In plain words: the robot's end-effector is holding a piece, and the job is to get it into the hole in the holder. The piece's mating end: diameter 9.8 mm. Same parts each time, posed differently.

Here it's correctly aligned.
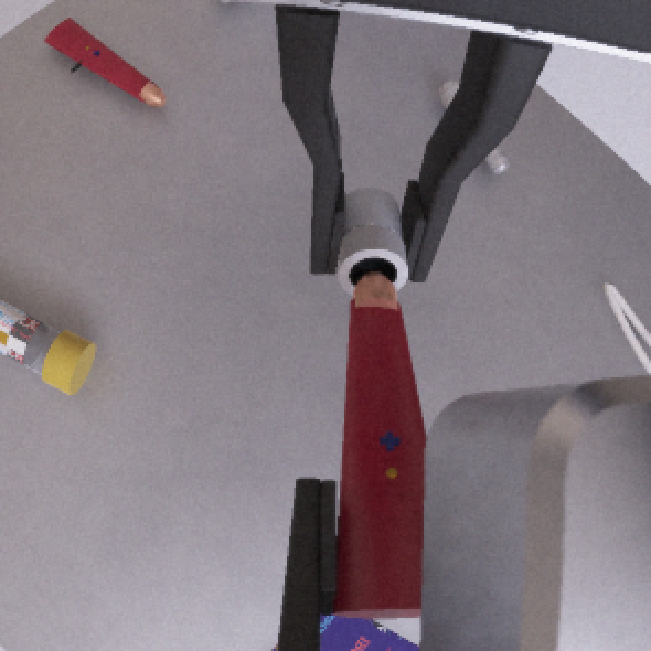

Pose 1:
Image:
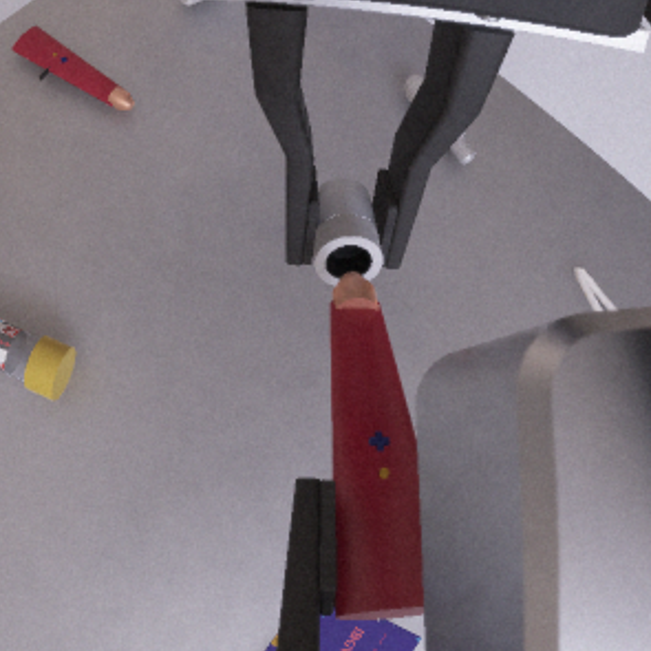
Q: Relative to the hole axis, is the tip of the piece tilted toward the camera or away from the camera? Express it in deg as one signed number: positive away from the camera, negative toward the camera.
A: 0
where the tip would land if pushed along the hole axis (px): (349, 262)
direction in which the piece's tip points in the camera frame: [-0.08, -0.58, 0.81]

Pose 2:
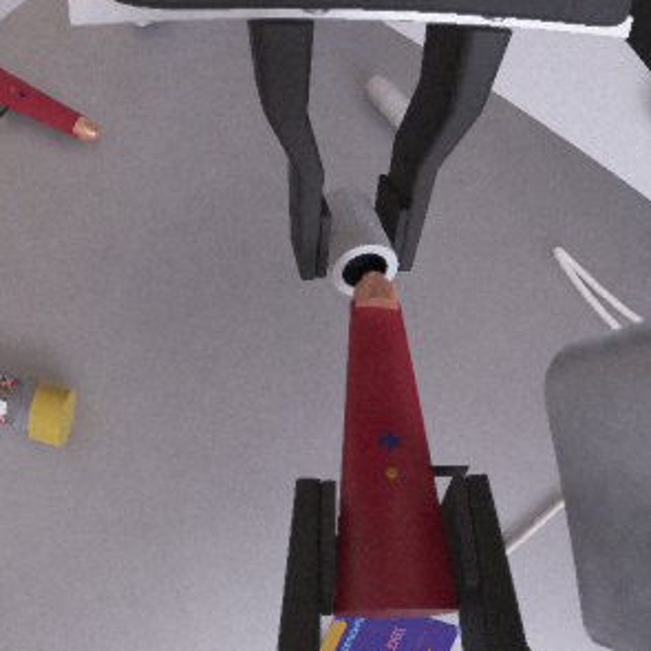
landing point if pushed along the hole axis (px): (368, 265)
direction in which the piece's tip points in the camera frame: [-0.01, -0.58, 0.82]

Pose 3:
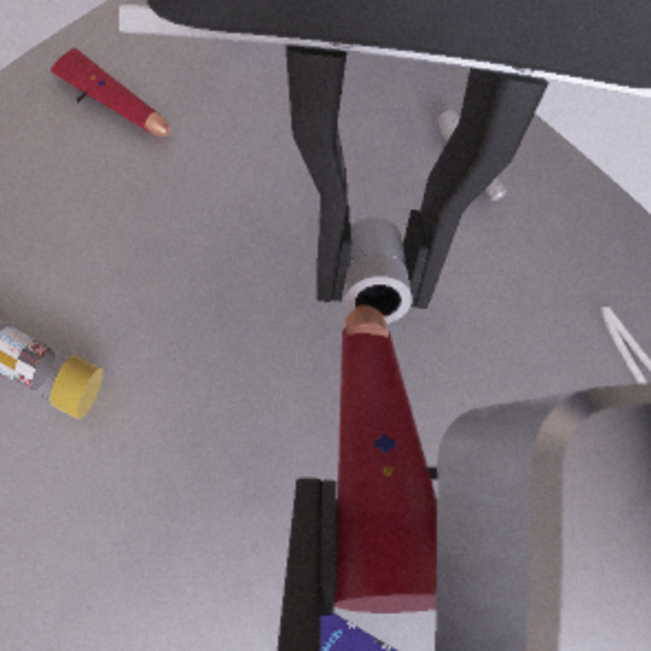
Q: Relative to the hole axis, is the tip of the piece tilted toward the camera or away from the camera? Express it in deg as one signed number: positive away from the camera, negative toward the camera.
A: 9
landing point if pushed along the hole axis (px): (363, 307)
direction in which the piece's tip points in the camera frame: [-0.04, -0.41, 0.91]

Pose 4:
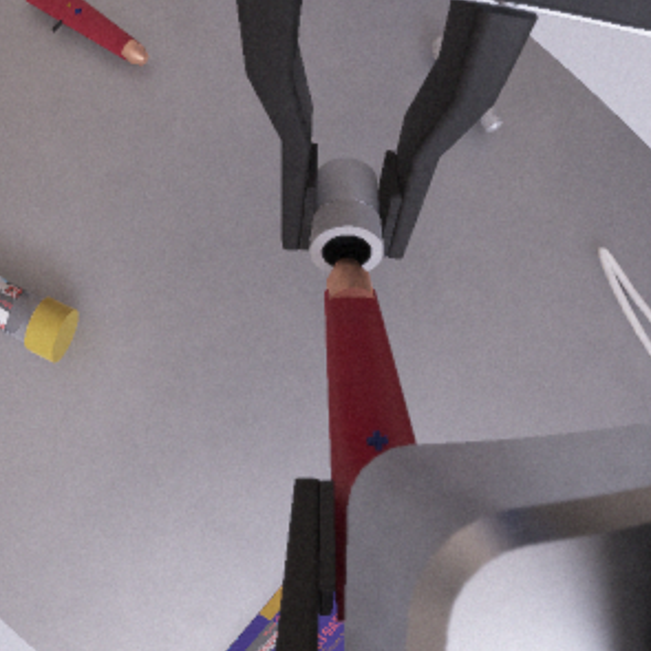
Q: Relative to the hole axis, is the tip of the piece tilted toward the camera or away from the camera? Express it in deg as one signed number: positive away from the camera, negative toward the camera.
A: 0
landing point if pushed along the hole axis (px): (346, 260)
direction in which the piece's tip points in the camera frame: [-0.10, -0.65, 0.76]

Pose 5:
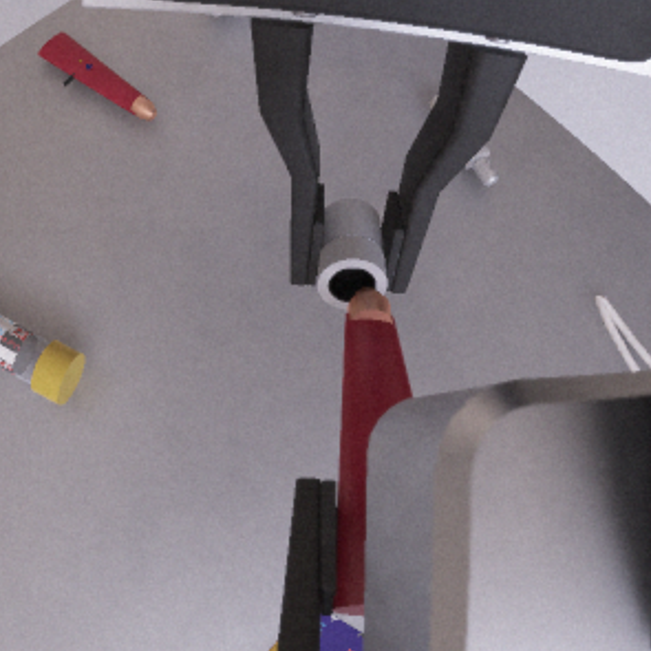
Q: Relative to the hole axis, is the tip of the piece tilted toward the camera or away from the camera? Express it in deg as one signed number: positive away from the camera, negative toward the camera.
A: 4
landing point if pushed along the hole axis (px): (367, 294)
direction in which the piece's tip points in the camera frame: [-0.02, -0.50, 0.87]

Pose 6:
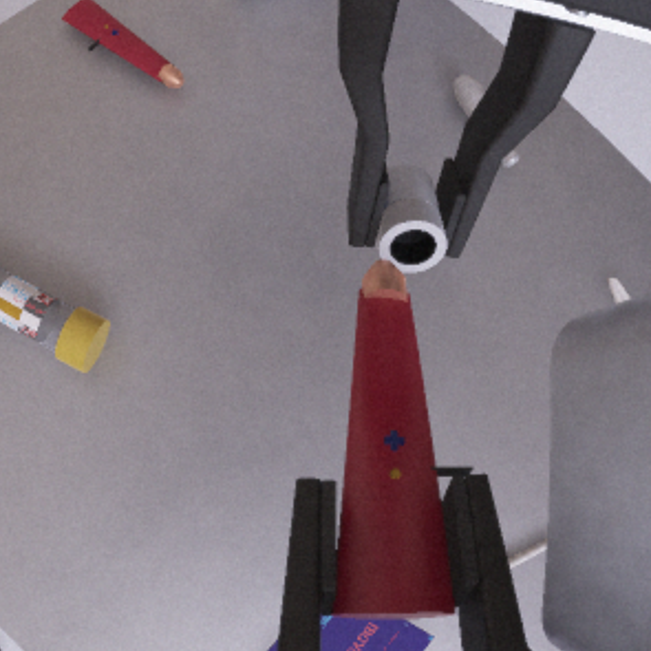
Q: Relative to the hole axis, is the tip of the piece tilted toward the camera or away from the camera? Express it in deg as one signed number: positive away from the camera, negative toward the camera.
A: -4
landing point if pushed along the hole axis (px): (381, 245)
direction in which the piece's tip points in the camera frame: [0.02, -0.64, 0.77]
